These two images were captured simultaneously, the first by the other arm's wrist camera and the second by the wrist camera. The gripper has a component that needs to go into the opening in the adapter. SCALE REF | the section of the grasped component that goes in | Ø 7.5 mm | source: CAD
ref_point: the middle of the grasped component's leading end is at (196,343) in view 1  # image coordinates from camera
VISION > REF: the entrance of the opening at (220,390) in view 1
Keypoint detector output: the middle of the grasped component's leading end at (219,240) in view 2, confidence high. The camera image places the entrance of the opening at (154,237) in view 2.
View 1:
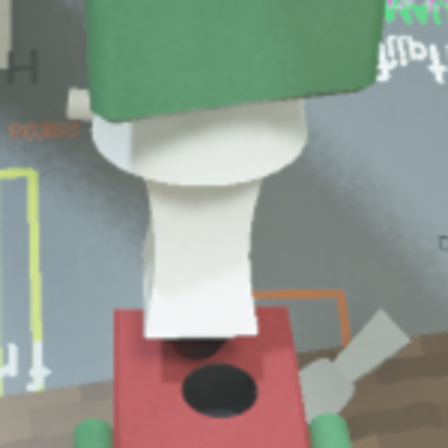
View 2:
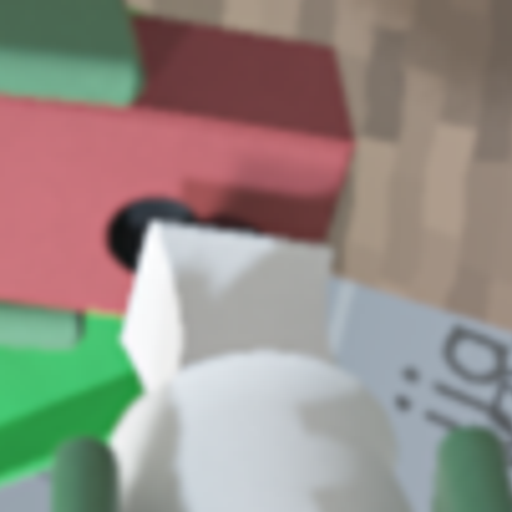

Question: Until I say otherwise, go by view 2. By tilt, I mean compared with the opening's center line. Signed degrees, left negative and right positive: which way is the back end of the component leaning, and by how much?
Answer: +2°
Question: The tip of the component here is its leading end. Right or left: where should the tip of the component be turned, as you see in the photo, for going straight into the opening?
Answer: right
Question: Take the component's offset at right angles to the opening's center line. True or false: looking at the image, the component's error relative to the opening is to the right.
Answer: True
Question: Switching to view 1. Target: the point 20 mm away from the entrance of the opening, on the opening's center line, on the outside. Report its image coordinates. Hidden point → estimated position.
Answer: (227,237)
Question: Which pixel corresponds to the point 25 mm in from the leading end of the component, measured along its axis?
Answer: (199,139)
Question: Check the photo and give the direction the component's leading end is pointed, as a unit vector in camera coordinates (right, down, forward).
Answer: [0.03, 0.72, 0.69]
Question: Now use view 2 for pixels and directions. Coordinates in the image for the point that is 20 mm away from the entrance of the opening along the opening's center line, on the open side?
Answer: (163,399)
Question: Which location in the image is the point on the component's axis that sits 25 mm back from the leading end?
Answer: (251,453)
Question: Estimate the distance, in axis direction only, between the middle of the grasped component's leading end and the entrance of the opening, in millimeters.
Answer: 2 mm
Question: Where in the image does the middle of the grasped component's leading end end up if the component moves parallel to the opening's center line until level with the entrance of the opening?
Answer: (217,223)
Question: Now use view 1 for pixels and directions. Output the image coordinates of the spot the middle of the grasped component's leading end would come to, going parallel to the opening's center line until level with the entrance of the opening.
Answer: (196,359)
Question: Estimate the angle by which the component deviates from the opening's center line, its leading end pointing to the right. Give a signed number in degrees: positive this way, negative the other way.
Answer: 1
